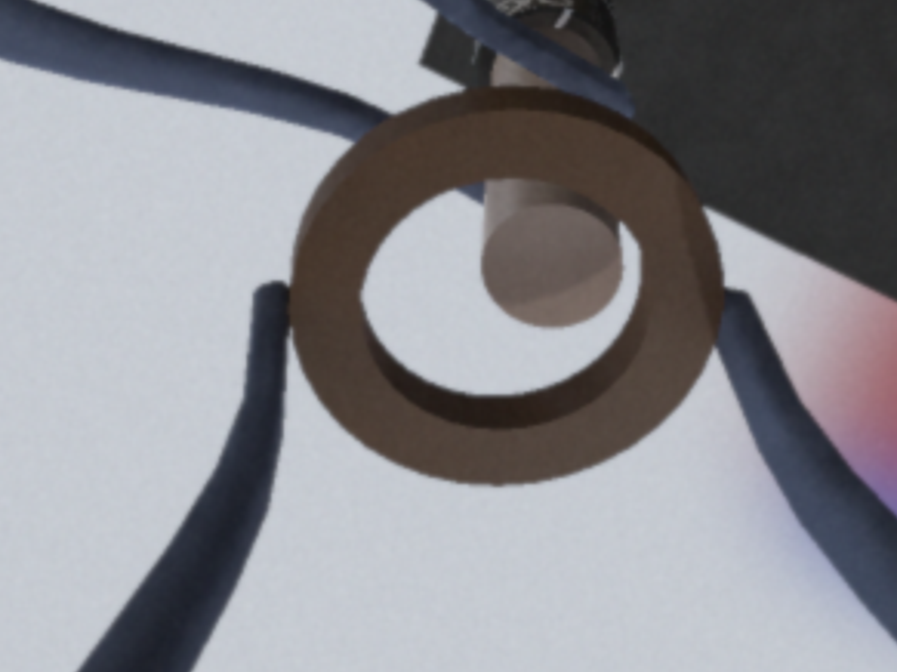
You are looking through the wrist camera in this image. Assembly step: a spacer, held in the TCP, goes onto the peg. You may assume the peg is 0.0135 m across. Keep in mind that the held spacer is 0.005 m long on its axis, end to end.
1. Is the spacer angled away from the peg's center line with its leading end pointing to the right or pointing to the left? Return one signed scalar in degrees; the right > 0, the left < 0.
-6.4
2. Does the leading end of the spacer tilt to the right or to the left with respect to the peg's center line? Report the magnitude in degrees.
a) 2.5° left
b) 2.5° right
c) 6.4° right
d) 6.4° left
d
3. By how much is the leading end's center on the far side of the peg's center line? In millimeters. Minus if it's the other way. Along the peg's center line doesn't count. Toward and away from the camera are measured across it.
-5
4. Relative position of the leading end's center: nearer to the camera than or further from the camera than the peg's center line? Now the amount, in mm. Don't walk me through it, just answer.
nearer, 5 mm
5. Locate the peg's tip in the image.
(551, 267)
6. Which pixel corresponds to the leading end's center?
(500, 277)
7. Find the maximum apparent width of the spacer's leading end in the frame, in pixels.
420 px
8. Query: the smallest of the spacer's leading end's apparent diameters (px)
362 px
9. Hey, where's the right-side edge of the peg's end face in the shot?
(623, 268)
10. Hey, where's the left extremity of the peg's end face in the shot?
(480, 266)
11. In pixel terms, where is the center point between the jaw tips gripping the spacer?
(499, 304)
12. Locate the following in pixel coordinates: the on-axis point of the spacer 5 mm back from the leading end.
(505, 306)
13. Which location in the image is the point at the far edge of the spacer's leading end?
(500, 449)
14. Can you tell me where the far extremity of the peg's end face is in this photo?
(550, 328)
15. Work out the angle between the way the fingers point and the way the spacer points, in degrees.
0.0°
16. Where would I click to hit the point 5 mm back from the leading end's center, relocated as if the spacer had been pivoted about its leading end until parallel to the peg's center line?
(499, 306)
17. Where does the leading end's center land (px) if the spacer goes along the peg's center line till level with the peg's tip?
(502, 223)
